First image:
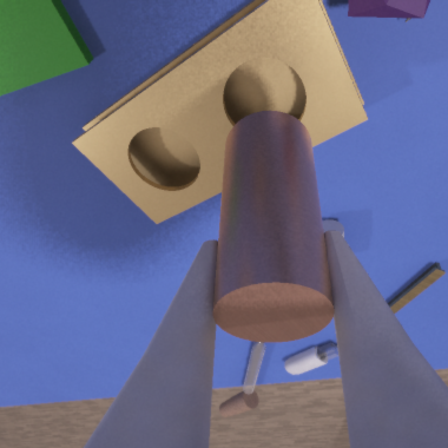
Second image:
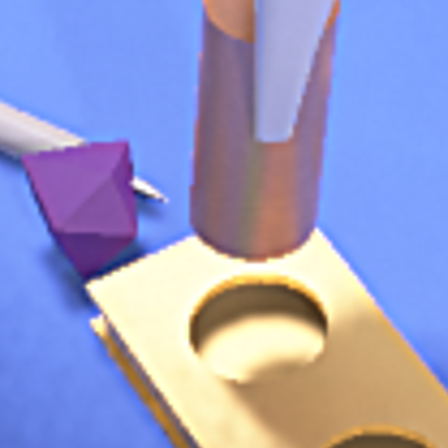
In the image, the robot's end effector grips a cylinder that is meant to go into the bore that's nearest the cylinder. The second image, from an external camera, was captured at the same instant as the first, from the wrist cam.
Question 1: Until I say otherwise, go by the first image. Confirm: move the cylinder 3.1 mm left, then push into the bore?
Not yet. Tilt the cylinder's back end 4.1 degrees left and 4.9 degrees toward the camera, pivoting on its leading end. Then make that move, and guide it straight in.
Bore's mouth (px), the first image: (264, 102)
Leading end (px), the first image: (268, 150)
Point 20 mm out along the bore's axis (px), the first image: (261, 128)
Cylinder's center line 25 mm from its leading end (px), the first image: (269, 203)
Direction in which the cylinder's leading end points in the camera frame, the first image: [0.00, -0.82, 0.57]
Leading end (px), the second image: (253, 216)
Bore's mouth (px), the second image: (258, 326)
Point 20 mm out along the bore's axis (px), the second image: (255, 269)
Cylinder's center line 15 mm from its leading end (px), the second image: (257, 167)
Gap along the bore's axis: 34.4 mm
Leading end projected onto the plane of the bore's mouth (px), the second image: (257, 315)
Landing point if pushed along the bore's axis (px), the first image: (272, 102)
